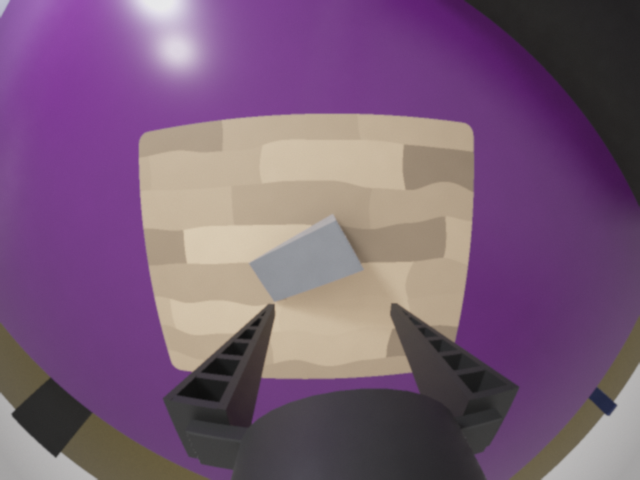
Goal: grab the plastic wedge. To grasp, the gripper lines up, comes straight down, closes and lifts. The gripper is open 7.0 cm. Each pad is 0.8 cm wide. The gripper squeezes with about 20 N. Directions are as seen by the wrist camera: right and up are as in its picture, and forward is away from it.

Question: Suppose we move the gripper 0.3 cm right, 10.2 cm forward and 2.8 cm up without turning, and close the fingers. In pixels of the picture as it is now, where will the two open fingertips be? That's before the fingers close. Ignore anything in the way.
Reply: [294, 254] and [367, 254]

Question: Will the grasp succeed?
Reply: No.
